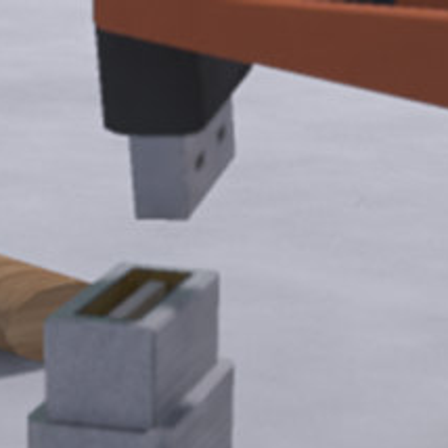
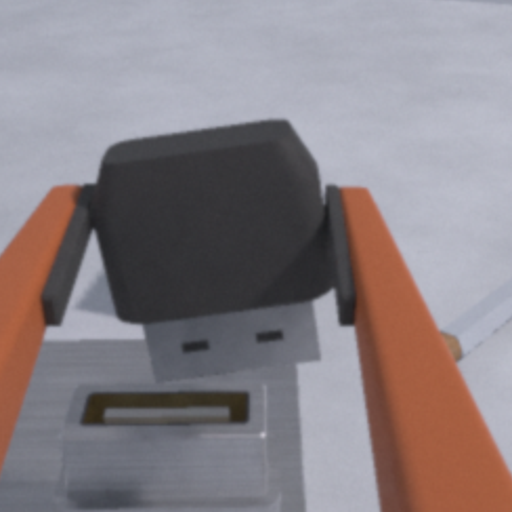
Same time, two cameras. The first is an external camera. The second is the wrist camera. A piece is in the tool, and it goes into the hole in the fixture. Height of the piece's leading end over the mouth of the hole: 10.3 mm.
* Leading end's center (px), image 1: (187, 187)
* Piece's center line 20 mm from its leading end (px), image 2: (213, 228)
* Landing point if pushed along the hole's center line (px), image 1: (185, 274)
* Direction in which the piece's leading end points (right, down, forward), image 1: [0.04, 0.86, 0.50]
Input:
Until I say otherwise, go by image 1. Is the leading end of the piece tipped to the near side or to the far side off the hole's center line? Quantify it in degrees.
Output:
7 degrees to the far side
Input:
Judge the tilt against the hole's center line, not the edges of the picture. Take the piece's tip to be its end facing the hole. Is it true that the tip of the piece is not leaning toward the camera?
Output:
Yes
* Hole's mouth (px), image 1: (136, 293)
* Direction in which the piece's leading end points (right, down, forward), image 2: [0.14, 0.90, 0.42]
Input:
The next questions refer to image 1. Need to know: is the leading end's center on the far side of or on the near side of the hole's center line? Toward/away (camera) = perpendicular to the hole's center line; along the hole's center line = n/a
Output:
Far side
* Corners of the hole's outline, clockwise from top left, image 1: (76, 314), (135, 268), (191, 273), (136, 320)
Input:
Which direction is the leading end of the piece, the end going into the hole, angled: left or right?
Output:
right
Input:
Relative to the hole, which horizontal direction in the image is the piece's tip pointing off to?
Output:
Right
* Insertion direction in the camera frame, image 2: [-0.01, 0.89, 0.46]
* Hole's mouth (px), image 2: (166, 408)
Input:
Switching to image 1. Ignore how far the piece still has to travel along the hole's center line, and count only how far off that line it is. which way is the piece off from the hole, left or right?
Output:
right
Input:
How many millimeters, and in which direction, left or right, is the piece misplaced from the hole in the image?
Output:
5.8 mm, right
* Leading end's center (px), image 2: (239, 360)
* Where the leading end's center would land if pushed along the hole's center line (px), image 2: (240, 420)
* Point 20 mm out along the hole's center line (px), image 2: (158, 289)
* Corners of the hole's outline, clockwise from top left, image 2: (91, 394), (246, 392), (245, 422), (82, 424)
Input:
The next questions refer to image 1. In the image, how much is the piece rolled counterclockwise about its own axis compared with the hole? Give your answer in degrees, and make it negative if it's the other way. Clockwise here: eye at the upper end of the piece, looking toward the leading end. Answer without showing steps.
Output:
0
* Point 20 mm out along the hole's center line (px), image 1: (137, 117)
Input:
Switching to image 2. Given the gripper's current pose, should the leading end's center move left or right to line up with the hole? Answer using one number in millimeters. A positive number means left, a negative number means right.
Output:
10.6
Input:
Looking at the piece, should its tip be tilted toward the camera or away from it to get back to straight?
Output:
away
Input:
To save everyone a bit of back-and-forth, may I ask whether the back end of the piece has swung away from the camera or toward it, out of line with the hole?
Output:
Away
